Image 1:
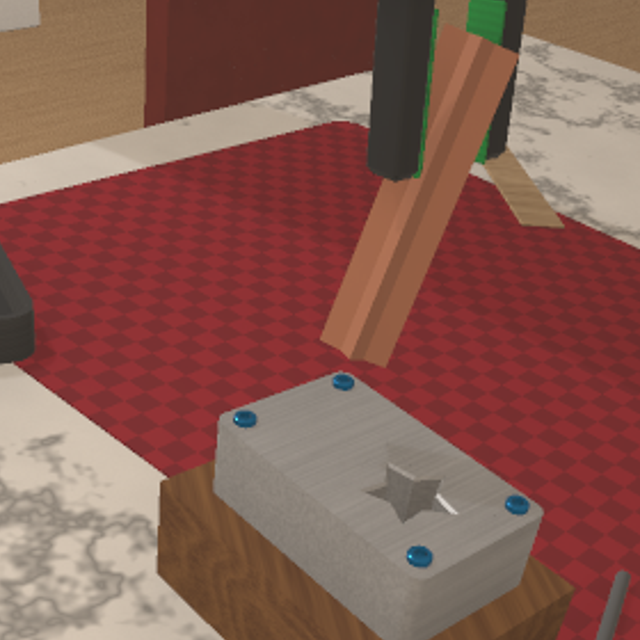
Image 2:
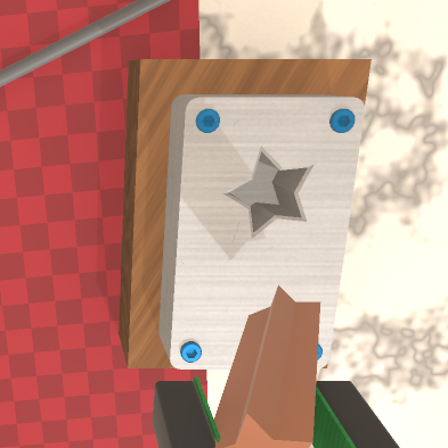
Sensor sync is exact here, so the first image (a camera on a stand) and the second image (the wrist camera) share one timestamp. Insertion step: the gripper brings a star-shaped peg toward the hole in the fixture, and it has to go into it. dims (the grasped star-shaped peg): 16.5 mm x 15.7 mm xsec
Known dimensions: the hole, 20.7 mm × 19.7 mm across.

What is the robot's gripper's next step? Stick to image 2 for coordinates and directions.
Swing the star-shaped peg's rear end 20° right, pivoting on its tip. Shift the star-shaped peg 25.7 mm up in the image. Then slide it straight in.

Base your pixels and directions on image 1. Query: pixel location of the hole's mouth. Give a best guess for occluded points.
[410, 492]

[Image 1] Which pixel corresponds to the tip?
[353, 351]

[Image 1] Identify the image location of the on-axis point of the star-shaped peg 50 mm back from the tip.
[441, 139]

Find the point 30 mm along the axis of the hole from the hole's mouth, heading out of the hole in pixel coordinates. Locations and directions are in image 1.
[435, 383]

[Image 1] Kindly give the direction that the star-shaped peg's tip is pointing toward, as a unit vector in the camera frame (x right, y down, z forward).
[-0.36, 0.84, 0.39]

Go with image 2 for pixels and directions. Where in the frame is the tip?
[286, 319]

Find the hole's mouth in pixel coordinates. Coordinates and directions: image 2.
[271, 193]

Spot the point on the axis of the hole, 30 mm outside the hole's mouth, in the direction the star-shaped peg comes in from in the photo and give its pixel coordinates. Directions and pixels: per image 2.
[310, 215]

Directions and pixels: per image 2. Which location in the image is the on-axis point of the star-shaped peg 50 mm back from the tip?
[270, 407]

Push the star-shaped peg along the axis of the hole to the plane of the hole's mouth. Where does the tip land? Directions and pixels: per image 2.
[258, 290]

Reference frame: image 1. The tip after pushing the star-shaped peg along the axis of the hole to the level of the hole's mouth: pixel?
[339, 436]
